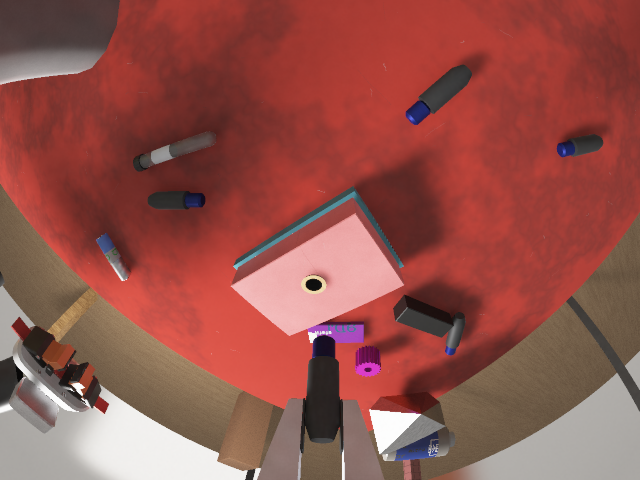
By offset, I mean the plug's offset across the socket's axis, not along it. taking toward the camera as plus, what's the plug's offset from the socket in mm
+14.4 mm
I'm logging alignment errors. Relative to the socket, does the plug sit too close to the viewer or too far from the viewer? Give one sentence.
It sits too close to the viewer.
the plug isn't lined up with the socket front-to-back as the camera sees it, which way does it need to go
back, away from the camera
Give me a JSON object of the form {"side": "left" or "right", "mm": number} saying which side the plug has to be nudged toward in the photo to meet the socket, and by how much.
{"side": "left", "mm": 7.3}
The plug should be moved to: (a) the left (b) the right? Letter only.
a
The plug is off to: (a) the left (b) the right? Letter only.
b
